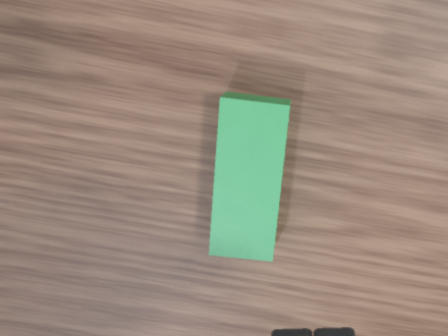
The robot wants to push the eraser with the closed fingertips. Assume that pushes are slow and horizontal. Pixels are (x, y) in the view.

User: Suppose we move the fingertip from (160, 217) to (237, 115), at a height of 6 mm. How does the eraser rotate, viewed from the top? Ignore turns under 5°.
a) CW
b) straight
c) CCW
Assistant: a
